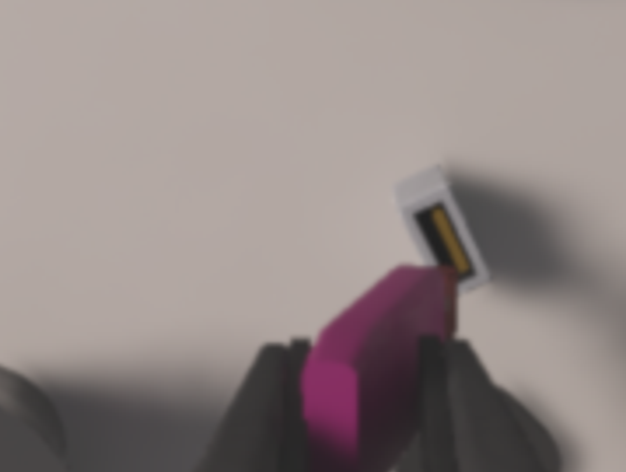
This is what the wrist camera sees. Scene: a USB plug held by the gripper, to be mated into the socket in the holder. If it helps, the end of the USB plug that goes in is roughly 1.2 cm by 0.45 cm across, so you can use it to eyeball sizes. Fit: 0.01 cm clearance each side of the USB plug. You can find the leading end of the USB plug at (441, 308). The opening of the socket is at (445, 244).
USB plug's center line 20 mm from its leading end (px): (398, 356)
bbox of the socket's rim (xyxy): [411, 199, 478, 289]
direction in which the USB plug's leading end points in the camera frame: [0.29, -0.25, 0.92]
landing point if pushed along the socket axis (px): (435, 289)
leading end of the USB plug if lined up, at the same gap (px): (452, 262)

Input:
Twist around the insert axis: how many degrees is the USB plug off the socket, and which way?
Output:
25.4°, clockwise

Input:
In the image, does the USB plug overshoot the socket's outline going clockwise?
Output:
Yes.

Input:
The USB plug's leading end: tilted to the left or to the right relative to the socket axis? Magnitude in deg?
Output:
18.6° right

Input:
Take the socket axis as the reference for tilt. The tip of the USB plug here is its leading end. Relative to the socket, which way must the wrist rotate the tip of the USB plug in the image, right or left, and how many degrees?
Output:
Left, 18.6 degrees

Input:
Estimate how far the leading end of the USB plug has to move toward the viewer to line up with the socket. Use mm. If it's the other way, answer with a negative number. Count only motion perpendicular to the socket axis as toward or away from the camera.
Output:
+5.7

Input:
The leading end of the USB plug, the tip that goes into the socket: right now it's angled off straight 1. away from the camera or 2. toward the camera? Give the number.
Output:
1

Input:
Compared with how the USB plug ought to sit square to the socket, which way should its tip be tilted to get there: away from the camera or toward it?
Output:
Toward it
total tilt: 20.2°
